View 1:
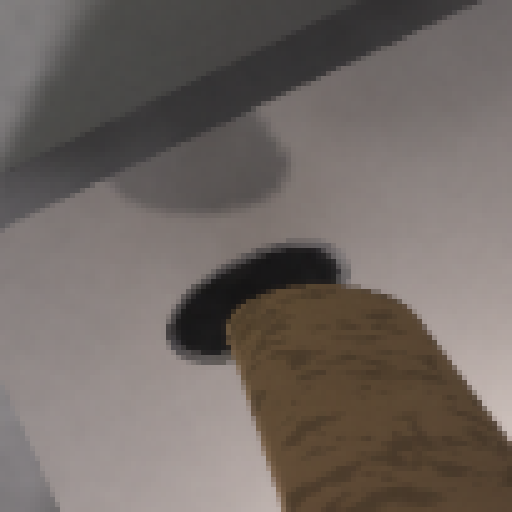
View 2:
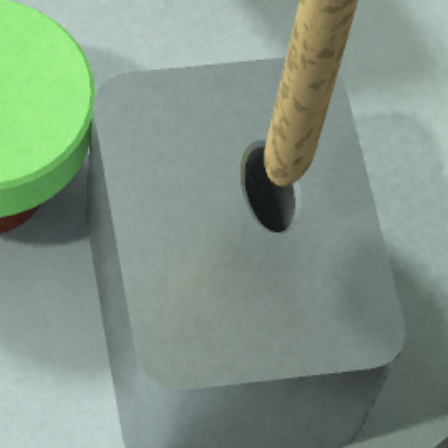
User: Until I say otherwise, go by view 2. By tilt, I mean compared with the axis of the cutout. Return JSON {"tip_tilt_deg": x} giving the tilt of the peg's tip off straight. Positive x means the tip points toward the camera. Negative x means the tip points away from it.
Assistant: {"tip_tilt_deg": 3}
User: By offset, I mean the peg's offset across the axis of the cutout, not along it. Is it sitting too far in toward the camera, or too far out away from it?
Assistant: Too far in toward the camera
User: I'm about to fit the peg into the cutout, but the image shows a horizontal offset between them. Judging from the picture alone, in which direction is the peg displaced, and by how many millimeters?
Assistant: Right, 2 mm.
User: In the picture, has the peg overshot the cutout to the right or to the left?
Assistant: It has overshot to the right.
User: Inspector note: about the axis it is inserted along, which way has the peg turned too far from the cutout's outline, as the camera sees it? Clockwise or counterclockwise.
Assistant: clockwise
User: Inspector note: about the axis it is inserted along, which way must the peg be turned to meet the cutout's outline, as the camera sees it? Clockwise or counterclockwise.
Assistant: counterclockwise
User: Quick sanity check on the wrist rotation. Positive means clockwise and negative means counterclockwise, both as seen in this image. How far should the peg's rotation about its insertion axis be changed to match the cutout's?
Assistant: -25°
